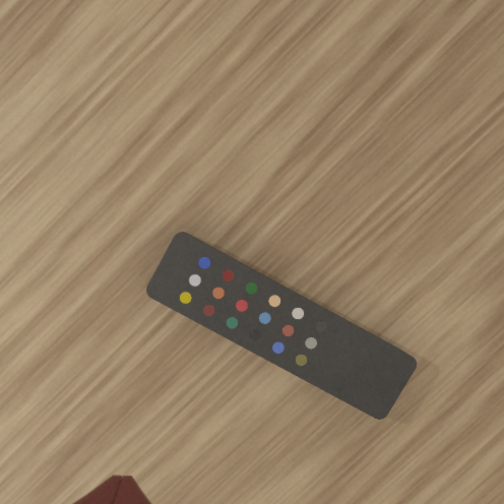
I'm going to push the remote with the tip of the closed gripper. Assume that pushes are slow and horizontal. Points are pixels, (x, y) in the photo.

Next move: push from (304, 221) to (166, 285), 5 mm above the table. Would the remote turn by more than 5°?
Yes
